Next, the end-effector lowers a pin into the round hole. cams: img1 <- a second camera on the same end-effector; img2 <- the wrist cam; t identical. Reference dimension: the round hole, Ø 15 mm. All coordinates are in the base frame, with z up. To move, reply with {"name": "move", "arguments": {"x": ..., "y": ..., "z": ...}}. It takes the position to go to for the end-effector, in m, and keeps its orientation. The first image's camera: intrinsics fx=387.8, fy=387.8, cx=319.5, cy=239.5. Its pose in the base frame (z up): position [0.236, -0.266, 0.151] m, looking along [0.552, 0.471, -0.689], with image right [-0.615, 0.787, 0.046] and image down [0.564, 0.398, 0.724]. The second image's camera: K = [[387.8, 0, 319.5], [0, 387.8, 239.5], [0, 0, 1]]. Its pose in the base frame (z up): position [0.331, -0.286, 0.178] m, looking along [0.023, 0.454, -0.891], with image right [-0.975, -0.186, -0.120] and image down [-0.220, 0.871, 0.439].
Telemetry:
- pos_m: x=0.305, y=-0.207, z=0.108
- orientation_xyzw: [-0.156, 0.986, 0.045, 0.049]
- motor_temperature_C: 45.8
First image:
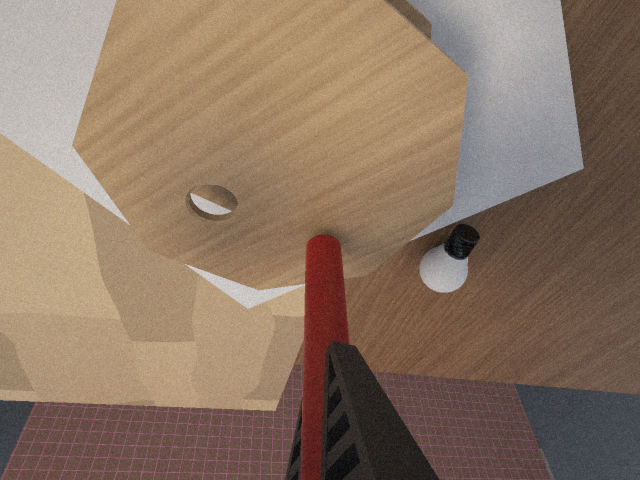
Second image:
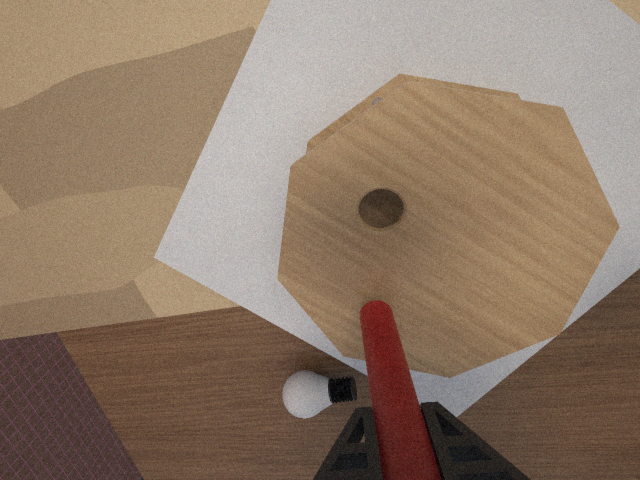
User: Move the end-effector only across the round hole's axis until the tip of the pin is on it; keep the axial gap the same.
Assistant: {"name": "move", "arguments": {"x": 0.313, "y": -0.244, "z": 0.108}}

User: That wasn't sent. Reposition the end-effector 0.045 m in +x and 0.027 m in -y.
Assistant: {"name": "move", "arguments": {"x": 0.350, "y": -0.234, "z": 0.108}}
